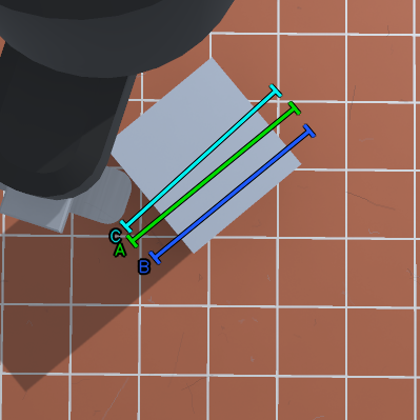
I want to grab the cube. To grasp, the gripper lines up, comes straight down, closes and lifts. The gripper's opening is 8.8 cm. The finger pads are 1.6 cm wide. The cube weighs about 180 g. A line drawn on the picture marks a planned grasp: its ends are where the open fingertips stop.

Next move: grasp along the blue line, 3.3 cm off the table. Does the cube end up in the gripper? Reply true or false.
true
